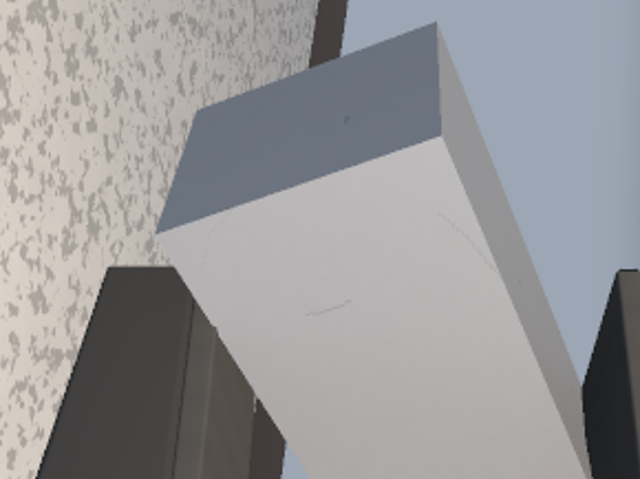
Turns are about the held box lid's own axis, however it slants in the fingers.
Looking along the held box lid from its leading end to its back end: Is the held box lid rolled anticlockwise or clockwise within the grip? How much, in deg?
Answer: clockwise, 21°

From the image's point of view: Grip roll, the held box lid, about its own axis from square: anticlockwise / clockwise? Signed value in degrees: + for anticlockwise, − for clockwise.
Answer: 21

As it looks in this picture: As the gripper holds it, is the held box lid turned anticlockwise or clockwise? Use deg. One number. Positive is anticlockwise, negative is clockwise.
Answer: 21
